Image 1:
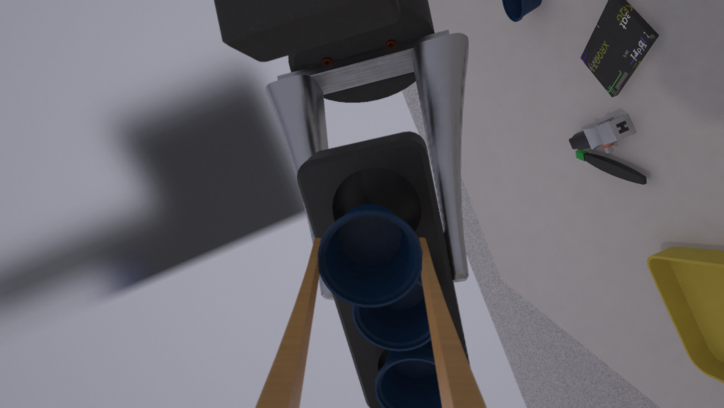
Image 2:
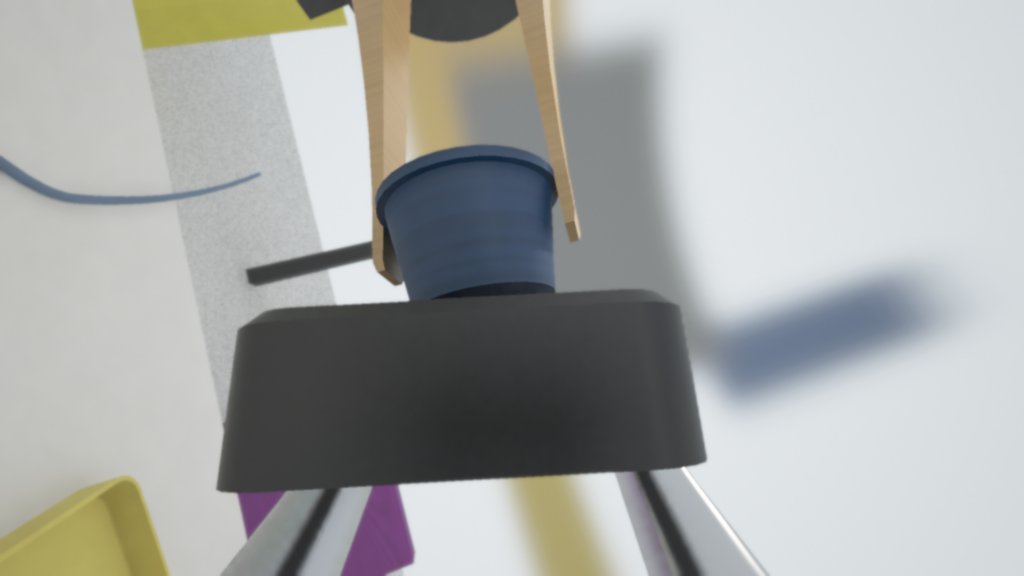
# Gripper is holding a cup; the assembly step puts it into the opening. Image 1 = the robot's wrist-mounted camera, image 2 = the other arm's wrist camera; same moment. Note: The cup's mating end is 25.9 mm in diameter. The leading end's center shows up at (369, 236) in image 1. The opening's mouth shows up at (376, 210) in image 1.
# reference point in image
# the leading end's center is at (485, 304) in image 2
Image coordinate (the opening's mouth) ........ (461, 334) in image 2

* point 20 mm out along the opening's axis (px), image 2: (459, 220)
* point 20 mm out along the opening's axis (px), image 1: (370, 232)
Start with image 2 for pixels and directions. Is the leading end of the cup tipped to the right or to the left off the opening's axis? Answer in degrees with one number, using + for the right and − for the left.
7
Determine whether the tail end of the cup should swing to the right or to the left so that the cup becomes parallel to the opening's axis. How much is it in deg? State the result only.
7° right
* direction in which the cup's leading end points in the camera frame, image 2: [0.17, 0.95, -0.27]
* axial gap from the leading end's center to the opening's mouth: 6.5 mm
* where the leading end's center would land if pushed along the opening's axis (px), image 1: (371, 229)
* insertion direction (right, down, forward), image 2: [0.05, 0.96, -0.28]
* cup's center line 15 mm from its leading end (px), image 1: (370, 253)
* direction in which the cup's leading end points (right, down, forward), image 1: [0.02, -0.32, 0.95]
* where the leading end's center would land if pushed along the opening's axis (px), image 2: (486, 340)
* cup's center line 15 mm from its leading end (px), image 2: (473, 229)
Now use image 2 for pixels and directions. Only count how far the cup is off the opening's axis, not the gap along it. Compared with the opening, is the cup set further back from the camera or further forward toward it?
Further back
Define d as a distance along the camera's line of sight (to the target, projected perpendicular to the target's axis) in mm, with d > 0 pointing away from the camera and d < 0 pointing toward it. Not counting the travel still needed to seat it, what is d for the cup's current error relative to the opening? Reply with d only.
7.0
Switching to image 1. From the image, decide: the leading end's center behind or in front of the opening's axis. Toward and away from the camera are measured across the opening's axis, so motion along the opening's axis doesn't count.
behind
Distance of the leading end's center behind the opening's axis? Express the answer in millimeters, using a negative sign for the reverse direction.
8.1
